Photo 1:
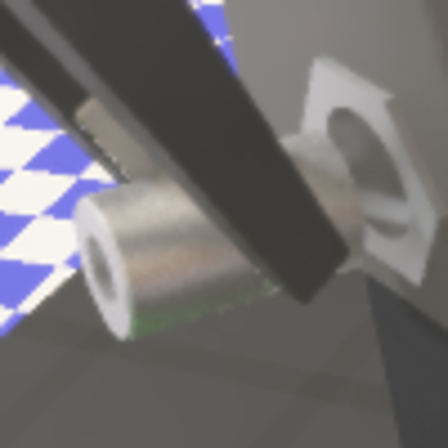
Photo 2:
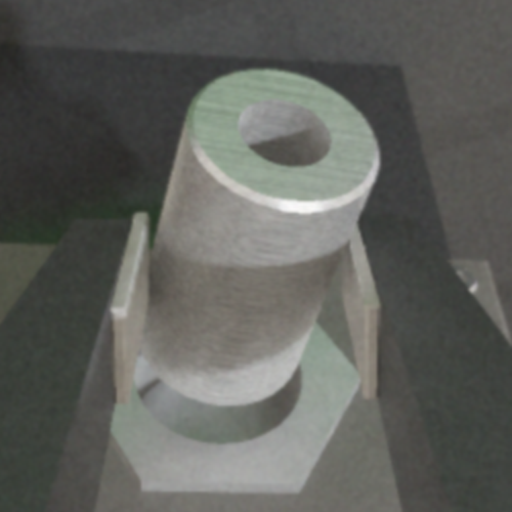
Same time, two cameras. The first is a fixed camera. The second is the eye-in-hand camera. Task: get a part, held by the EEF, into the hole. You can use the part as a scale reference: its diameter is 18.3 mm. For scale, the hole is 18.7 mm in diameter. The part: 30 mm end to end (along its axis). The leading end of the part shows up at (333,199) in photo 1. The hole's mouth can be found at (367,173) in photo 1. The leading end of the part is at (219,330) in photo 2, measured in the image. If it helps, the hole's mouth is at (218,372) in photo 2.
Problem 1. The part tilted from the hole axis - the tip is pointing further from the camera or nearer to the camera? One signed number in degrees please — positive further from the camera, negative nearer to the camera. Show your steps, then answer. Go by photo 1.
If it were straight, the part would be seen about 68° from end-on
It's seen about 71° from end-on
Its back end leans 71 - 68 = 3° further from the camera, so its tip points nearer to the camera
Answer: -3
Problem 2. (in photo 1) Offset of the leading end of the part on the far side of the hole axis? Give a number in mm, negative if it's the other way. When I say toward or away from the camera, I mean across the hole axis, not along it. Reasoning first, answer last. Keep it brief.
Photo 1: tip at (333,199), hole at (367,173)
Photo 2: tip at (219,330), hole at (218,372)
Let g be the gap along the axis, d the offset away from photo 1's camera, and s the offset downward in photo 1
s ≈ 1.1 mm
In photo 1 it looks 5.2 mm out along the axis: 0.92 g + 0.39 d = 5.2
In photo 2 it looks -0.5 mm across the axis (right is positive): 0.76 d - 0.65 s = -0.5
Solving: g = 5.5 mm, d = 0.3 mm
Answer: 0.3
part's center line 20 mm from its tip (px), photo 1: (183,244)
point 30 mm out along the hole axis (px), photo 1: (158,273)
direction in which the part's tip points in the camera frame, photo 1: [0.82, -0.29, 0.50]
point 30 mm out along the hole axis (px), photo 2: (244,164)
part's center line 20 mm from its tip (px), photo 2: (260,207)
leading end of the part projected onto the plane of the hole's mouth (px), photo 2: (215,364)
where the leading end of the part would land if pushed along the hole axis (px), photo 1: (370,181)
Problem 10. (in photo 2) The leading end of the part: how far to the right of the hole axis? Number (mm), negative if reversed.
-0.5
